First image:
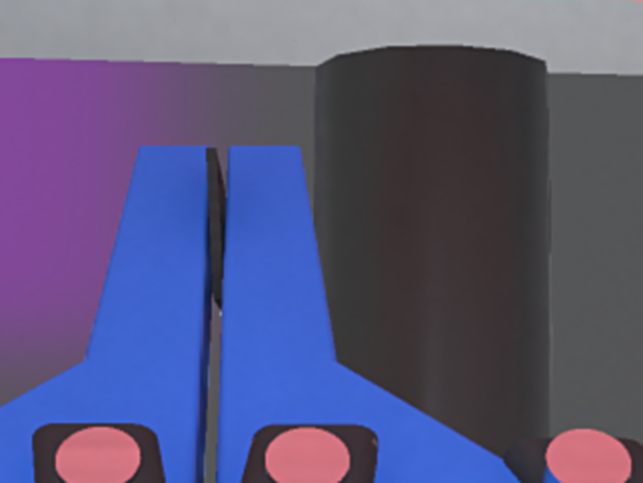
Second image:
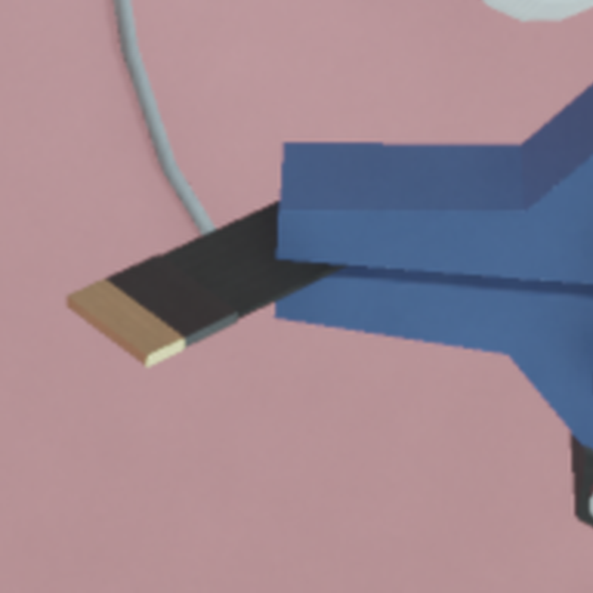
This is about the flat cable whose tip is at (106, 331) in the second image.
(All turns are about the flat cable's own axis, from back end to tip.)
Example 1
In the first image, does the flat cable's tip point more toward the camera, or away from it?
Away
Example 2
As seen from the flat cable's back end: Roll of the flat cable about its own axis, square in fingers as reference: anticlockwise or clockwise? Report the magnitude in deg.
Anticlockwise, 4°
